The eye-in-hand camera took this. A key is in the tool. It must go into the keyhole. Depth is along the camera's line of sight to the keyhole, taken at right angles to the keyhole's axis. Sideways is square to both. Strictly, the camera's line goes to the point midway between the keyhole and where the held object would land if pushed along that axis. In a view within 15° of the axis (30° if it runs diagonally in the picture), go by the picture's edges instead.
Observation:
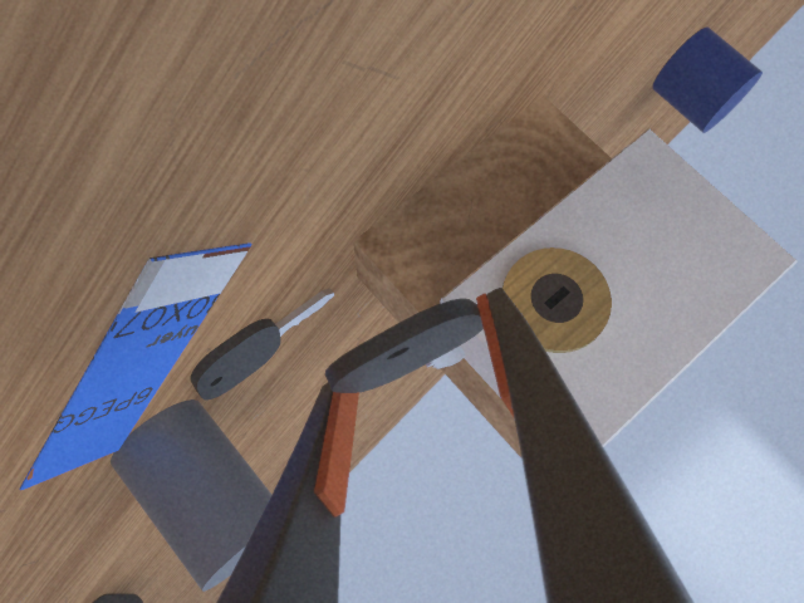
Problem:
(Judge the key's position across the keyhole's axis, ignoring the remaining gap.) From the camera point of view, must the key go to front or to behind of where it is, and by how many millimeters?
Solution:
To behind, 27 mm
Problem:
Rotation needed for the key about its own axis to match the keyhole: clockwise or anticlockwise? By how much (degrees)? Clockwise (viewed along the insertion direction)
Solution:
anticlockwise, 16 degrees
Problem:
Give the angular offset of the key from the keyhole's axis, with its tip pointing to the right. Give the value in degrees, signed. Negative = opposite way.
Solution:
10
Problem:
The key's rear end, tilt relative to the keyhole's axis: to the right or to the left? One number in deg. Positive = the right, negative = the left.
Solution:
-10
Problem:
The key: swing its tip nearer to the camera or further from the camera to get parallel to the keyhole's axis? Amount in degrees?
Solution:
nearer, 19 degrees
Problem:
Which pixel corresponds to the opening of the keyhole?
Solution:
(557,297)
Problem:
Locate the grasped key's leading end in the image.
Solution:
(453,359)
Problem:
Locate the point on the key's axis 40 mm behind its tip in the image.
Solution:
(397,345)
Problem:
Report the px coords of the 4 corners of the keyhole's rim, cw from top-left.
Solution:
(543,303), (563,285), (570,292), (550,309)
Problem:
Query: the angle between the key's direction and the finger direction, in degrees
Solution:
34 degrees
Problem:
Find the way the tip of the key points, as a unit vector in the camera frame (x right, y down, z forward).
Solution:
[0.29, 0.13, 0.95]
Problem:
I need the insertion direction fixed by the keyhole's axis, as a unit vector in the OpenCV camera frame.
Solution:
[-0.03, 0.34, 0.94]
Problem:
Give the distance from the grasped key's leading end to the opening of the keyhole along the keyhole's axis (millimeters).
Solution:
7 mm
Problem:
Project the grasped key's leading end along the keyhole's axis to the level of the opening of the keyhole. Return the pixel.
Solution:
(451,367)
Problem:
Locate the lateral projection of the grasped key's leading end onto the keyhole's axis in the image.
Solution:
(563,287)
